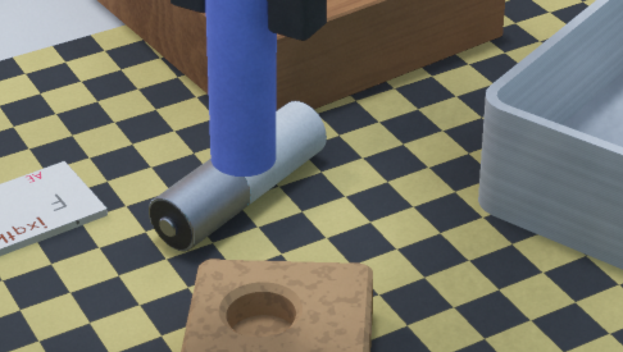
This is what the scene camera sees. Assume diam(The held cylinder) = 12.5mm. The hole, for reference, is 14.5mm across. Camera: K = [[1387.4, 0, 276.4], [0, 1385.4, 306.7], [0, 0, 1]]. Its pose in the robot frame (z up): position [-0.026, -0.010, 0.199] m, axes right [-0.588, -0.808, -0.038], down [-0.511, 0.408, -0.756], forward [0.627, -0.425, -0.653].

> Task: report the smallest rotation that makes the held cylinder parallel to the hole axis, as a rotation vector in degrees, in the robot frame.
[-2, 1, 0]
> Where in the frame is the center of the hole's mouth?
[260, 308]
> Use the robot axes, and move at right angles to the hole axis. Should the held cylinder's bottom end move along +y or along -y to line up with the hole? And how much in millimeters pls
+y, 1 mm
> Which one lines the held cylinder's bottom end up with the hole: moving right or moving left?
right
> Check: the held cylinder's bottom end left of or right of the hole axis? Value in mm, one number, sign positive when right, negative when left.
-2
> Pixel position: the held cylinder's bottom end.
[243, 157]
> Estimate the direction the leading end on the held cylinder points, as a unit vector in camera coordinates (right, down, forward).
[0.00, 0.76, 0.65]
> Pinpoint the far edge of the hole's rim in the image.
[259, 286]
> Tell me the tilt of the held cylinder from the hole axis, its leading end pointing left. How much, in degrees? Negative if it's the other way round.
2
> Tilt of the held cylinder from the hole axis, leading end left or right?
left
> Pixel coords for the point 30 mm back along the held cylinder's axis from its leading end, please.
[241, 17]
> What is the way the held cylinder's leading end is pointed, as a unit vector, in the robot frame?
[0.02, 0.03, -1.00]
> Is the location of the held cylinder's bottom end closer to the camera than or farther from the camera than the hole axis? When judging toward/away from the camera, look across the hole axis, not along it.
farther
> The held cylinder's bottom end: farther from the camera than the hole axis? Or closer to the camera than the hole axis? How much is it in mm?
farther, 3 mm
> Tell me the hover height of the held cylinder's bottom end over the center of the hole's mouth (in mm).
35 mm
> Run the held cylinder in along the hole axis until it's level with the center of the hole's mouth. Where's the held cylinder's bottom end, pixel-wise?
[252, 298]
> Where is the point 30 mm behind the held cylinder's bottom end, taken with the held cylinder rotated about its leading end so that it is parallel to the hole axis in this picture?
[234, 17]
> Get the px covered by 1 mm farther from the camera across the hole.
3.2
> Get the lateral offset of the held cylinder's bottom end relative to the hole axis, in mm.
4 mm
